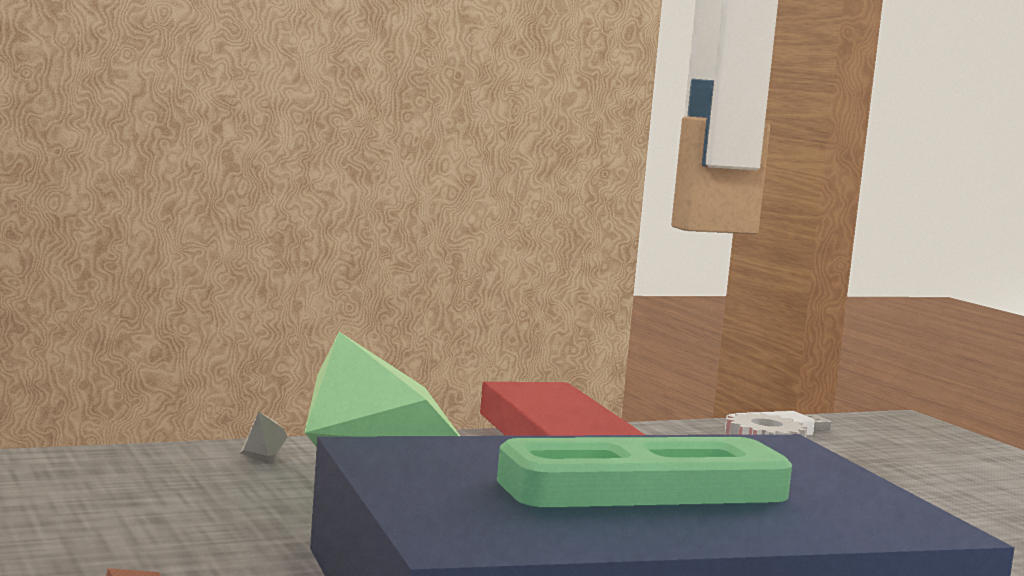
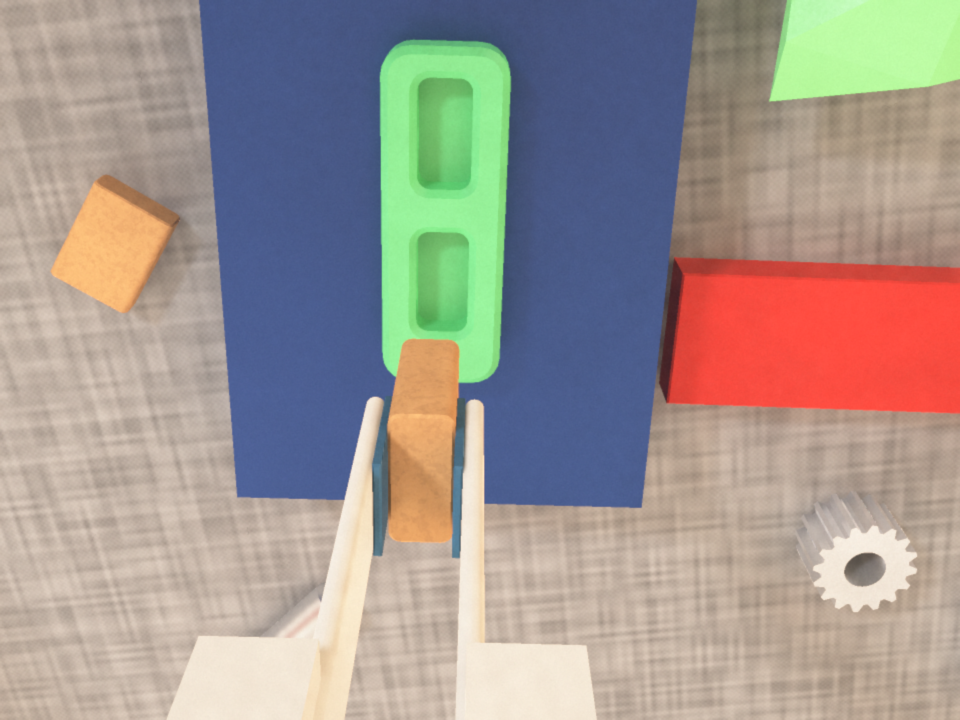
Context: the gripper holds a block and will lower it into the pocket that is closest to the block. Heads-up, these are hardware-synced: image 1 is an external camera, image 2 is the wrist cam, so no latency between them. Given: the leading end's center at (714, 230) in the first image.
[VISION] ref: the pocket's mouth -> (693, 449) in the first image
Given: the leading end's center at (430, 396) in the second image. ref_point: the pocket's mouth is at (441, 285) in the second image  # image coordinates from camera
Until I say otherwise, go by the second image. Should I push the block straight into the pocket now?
Not yet. Move the block 0.9 mm further from the camera. Then guide it straight in.
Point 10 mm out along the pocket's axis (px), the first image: (697, 417)
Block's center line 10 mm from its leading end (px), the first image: (718, 197)
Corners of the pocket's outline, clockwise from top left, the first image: (644, 443), (723, 443), (744, 455), (662, 455)
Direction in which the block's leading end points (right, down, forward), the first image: [-0.08, 0.98, 0.15]
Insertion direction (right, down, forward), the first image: [-0.08, 0.98, 0.15]
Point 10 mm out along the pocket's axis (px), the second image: (440, 298)
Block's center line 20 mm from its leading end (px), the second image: (424, 444)
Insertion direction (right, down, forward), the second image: [0.00, -0.41, 0.91]
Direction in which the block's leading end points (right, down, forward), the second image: [0.00, -0.41, 0.91]
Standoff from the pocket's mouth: 67.3 mm
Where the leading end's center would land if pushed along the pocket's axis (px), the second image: (441, 282)
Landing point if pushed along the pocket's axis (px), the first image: (691, 449)
